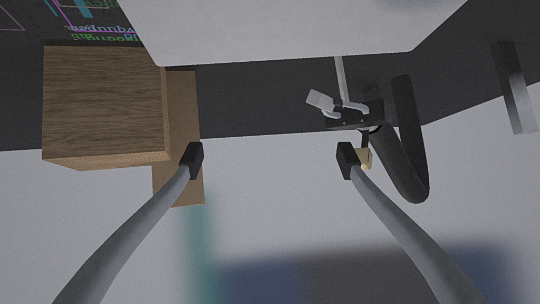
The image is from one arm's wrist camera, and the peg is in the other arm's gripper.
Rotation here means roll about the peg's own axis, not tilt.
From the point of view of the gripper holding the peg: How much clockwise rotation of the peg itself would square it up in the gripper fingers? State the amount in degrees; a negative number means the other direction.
+30
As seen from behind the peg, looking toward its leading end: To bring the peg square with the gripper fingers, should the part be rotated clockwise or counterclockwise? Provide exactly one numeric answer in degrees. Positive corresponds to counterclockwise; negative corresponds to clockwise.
-30
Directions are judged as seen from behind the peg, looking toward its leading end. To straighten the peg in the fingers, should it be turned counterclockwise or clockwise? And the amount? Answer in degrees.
30° clockwise
